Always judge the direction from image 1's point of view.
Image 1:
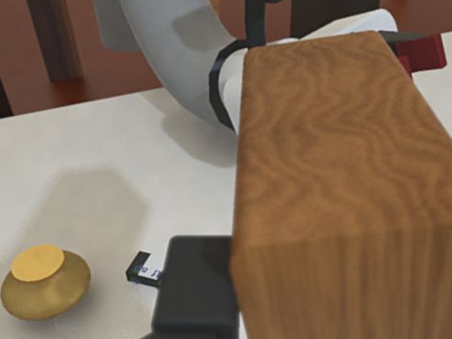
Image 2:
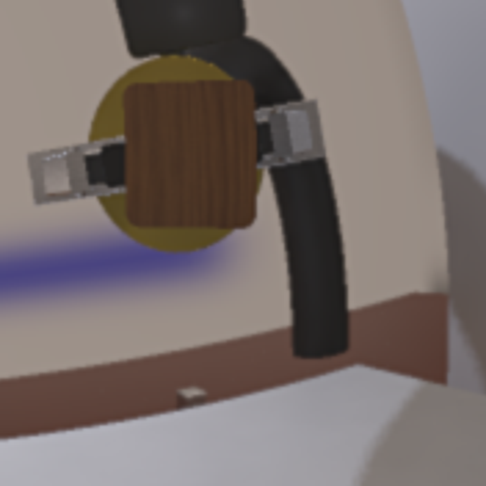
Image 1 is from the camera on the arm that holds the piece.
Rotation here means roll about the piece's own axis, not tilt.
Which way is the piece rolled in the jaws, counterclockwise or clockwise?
Counterclockwise
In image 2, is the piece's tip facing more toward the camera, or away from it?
Toward
